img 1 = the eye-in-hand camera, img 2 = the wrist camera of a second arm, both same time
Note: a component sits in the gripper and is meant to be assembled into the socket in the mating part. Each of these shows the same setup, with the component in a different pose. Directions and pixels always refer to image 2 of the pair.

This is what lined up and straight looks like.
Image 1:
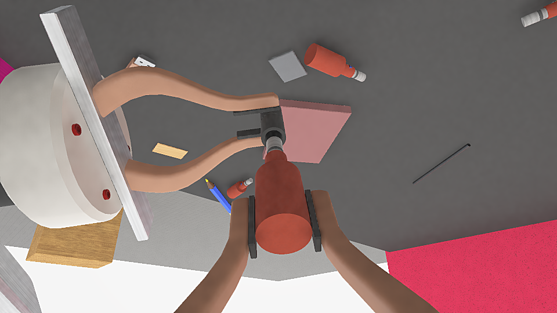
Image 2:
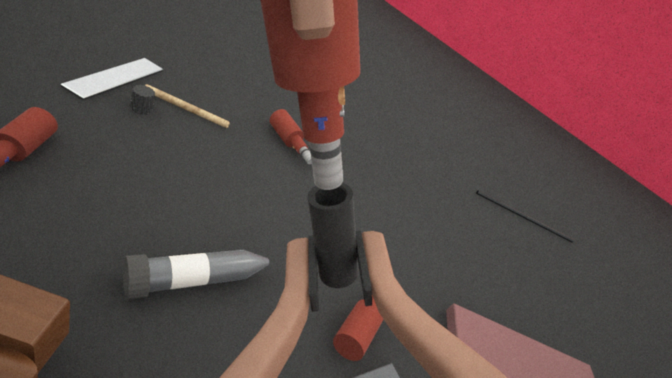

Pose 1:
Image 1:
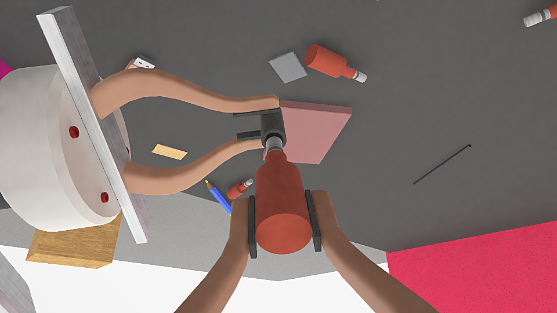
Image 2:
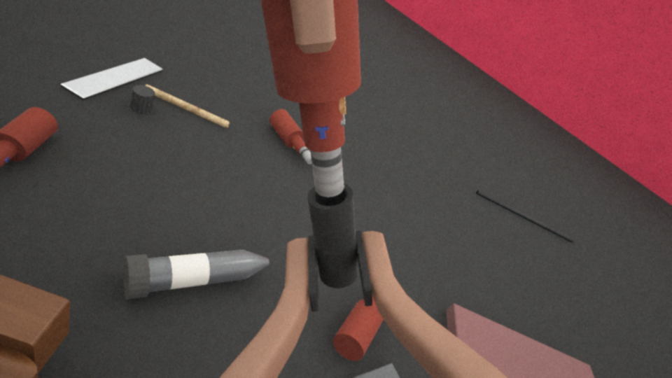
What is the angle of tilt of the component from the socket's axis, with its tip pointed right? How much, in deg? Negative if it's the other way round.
0.0
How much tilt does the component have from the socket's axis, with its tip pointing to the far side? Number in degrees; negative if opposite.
0.0
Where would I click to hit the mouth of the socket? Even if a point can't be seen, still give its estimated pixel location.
(330, 194)
